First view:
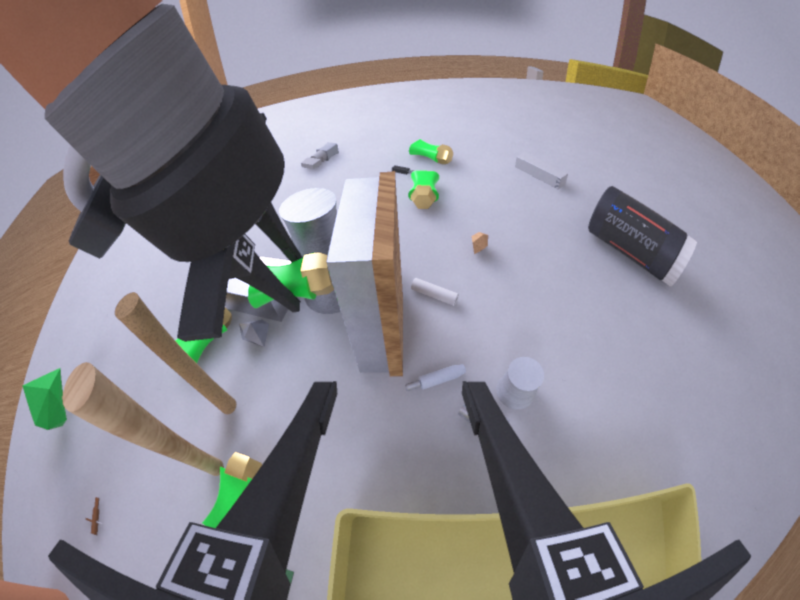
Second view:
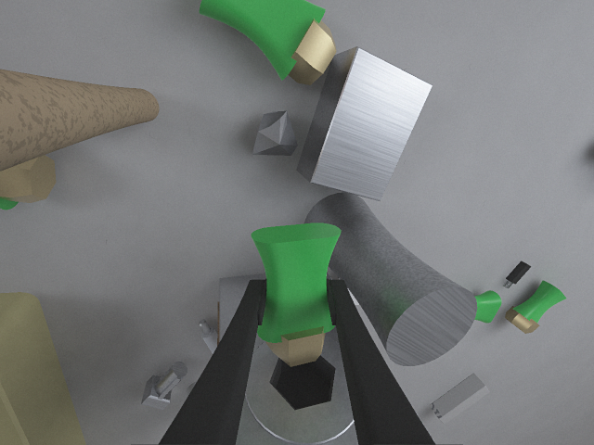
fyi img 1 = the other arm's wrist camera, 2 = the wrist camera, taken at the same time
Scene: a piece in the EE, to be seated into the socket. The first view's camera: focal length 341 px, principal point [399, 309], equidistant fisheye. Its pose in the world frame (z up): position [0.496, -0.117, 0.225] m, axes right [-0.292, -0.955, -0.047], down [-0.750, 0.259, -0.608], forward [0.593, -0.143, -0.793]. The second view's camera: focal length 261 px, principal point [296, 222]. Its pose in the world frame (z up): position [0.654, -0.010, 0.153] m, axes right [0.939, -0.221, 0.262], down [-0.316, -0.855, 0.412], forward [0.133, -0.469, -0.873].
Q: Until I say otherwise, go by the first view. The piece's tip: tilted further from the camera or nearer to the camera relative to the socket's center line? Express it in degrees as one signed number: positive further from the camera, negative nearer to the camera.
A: -4

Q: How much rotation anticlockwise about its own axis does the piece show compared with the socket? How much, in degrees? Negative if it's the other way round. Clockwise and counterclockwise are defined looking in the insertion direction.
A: 1

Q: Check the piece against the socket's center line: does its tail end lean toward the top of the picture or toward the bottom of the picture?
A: down

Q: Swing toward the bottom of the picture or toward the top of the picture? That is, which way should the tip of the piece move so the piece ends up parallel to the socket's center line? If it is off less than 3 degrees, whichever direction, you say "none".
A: down

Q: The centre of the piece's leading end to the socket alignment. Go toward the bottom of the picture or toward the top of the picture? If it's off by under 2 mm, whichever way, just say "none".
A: up

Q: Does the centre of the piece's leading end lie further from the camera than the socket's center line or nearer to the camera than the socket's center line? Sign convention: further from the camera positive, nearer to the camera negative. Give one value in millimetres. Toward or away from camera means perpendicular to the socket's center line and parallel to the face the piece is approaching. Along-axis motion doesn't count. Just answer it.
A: 4.4
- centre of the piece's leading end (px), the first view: [332, 272]
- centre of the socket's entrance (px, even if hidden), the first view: [343, 261]
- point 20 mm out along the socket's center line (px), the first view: [312, 262]
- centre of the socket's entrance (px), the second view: [303, 374]
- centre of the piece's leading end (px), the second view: [296, 347]
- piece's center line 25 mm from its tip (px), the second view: [296, 299]
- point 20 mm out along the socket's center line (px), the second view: [307, 341]
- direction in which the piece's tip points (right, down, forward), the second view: [0.00, 0.95, 0.31]
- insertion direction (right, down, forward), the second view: [-0.07, 0.91, 0.41]
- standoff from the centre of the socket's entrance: 8.3 mm
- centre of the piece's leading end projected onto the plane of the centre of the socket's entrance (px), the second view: [295, 360]
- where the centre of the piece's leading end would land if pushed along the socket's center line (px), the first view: [345, 271]

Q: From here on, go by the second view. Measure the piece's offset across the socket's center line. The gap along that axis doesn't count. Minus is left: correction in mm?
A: 4.2 mm

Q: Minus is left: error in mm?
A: -4.2 mm

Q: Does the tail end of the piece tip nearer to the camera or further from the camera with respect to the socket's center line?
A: further
